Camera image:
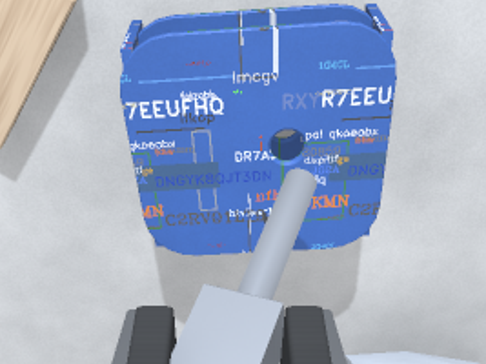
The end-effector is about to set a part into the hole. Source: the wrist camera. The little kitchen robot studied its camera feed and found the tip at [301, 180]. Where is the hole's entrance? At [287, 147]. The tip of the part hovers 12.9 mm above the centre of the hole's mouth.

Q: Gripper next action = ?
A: Swing the part's back end 23.6° to the right and 13.3° nearer to the camera, pivoting on its tip. Move the part 2.4 mm to the left and 4.2 mm nearer to the camera. Then slide it straight in.
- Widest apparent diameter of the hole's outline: 34 px
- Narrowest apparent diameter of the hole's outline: 31 px
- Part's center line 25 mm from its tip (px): [273, 249]
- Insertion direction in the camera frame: [0.00, -0.69, 0.72]
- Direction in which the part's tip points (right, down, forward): [0.34, -0.83, 0.44]
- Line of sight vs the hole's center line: 26.7°
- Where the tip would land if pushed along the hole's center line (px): [297, 158]
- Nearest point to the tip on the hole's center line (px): [290, 169]
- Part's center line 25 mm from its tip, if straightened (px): [310, 231]
